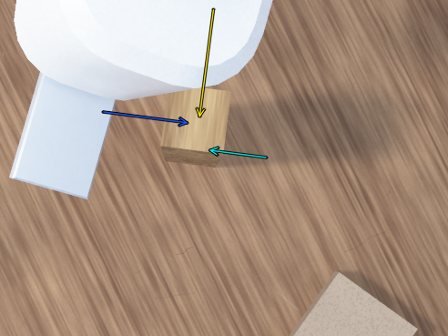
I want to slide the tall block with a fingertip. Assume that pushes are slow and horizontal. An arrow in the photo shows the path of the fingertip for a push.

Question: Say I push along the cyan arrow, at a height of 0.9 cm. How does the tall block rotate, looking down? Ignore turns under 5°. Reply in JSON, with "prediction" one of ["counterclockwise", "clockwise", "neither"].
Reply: {"prediction": "clockwise"}
